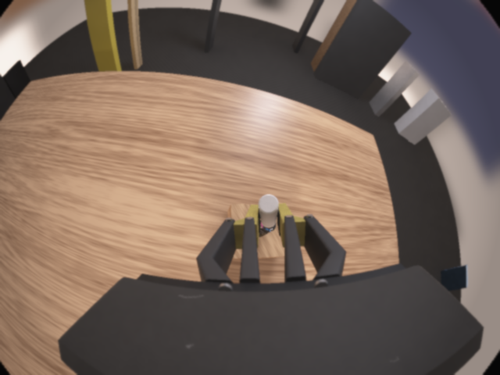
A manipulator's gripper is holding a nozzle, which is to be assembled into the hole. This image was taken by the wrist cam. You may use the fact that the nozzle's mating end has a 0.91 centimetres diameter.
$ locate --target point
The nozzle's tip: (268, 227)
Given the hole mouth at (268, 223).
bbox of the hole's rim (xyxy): [263, 218, 273, 229]
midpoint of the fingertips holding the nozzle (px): (268, 213)
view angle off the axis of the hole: 24 degrees
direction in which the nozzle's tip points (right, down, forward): [0.11, 0.39, 0.91]
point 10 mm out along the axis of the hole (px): (271, 222)

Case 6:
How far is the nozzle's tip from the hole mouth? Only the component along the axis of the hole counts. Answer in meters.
Hard to tell at this size: probably 0.000 to 0.015 m. A closer look would settle it.
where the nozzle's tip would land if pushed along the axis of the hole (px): (266, 228)

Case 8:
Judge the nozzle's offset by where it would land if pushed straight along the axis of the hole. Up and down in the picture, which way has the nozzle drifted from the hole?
Down

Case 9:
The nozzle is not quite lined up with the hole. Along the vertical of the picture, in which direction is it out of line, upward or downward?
Downward

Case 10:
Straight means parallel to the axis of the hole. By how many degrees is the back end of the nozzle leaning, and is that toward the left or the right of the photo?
20°, toward the left.

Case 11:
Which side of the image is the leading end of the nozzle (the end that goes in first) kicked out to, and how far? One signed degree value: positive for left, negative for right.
-20°
